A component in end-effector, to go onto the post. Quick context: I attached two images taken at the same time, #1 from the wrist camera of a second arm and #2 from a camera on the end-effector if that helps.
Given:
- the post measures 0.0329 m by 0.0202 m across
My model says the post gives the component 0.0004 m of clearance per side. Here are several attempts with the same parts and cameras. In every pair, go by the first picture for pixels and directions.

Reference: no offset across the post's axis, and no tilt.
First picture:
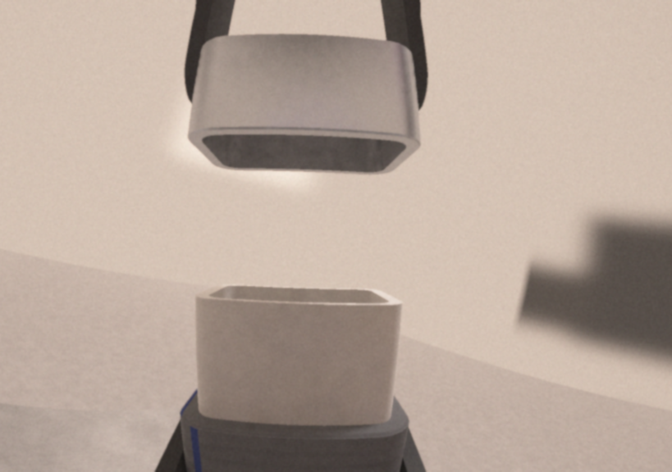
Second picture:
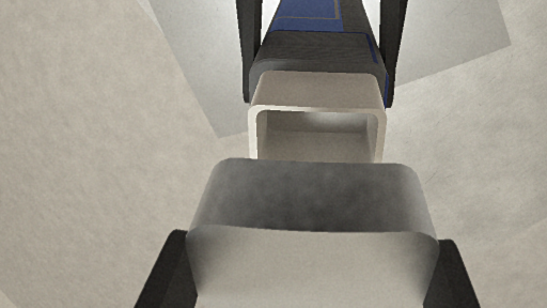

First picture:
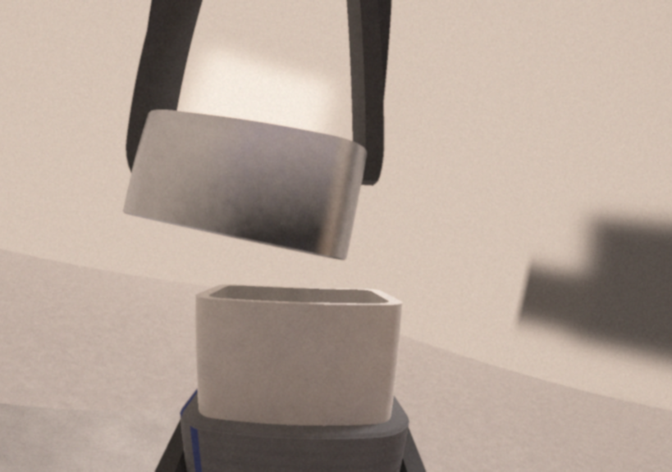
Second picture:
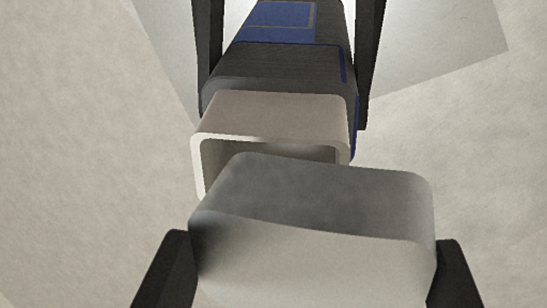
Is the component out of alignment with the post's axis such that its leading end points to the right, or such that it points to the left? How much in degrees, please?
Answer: 10° left
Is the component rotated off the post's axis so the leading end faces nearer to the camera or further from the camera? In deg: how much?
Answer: 2° further
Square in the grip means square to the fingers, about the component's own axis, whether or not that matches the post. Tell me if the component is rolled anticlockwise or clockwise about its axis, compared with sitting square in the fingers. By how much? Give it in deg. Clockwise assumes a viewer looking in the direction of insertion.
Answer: 0°
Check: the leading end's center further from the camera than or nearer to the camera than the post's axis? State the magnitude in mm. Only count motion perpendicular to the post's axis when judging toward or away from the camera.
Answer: 2.4 mm further
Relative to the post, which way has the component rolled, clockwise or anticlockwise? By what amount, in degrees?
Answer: 0°
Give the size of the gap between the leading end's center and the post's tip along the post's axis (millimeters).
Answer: 9.8

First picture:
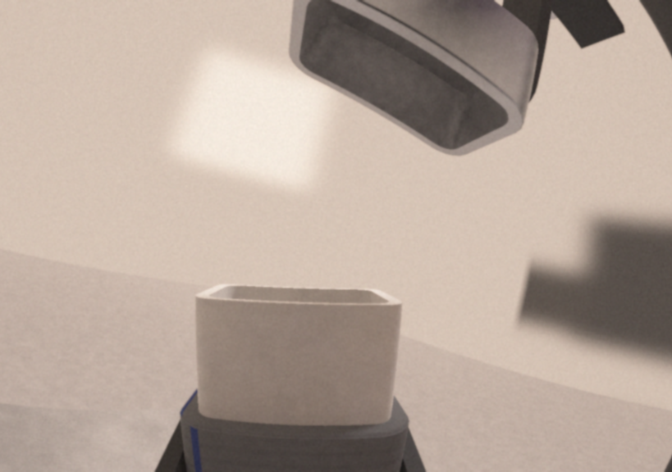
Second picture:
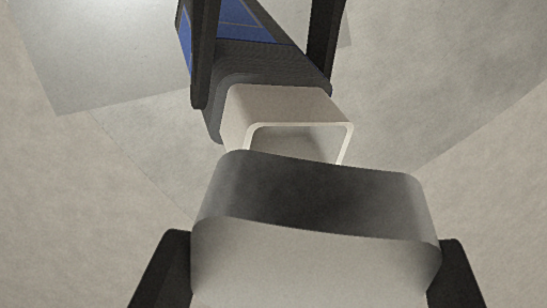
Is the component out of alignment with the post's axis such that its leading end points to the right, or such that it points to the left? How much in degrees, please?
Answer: 26° left
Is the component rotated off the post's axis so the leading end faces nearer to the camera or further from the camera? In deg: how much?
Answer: 5° nearer
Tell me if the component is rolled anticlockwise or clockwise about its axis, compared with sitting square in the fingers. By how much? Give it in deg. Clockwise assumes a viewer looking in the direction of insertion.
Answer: 9° clockwise
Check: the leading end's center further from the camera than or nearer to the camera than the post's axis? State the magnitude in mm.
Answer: 9.8 mm nearer
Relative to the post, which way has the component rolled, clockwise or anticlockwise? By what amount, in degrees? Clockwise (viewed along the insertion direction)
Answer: 5° anticlockwise
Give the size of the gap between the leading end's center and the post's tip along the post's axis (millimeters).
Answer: 34.7

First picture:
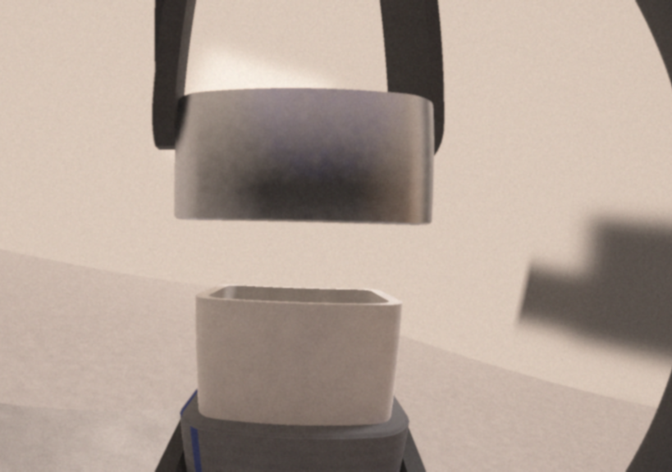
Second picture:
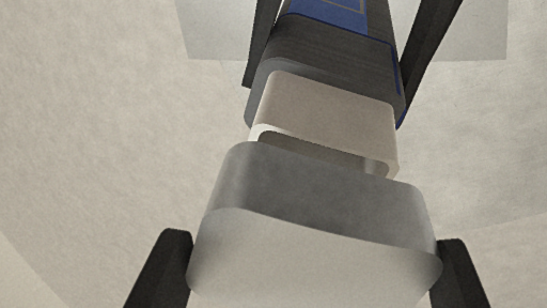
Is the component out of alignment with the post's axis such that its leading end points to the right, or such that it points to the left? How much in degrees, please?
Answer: 1° right
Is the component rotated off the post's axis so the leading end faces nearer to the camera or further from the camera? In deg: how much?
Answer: 10° further
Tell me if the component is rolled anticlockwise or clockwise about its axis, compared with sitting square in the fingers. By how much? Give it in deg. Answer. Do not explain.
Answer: 18° clockwise
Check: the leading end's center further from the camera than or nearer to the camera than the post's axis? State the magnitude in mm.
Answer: 3.1 mm nearer
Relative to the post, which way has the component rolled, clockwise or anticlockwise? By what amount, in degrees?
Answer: 1° clockwise
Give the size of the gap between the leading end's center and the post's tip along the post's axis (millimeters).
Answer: 13.5

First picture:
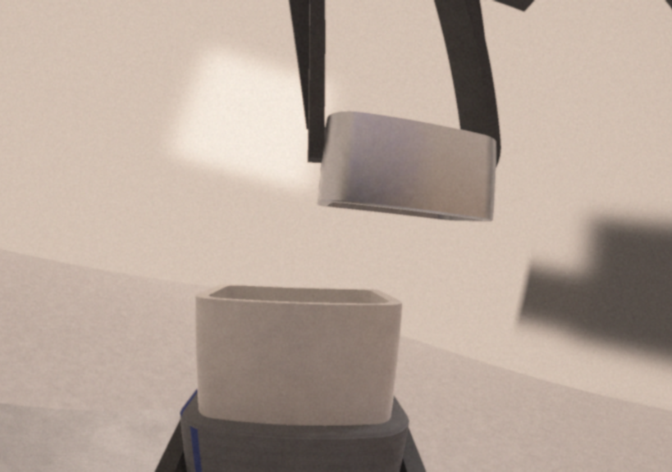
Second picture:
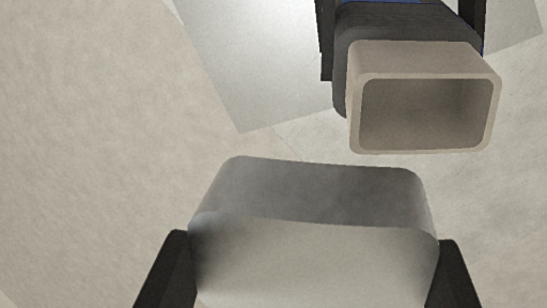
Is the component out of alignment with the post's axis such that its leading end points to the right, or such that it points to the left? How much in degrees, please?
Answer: 5° left
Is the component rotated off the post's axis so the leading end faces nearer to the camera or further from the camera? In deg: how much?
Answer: 5° further
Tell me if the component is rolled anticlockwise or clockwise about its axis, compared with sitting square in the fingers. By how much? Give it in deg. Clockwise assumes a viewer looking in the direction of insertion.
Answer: 1° clockwise
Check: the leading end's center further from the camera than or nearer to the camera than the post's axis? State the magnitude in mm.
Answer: 17.6 mm further
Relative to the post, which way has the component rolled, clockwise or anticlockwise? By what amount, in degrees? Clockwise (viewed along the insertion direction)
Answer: 1° clockwise
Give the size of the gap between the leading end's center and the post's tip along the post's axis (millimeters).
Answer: 17.0
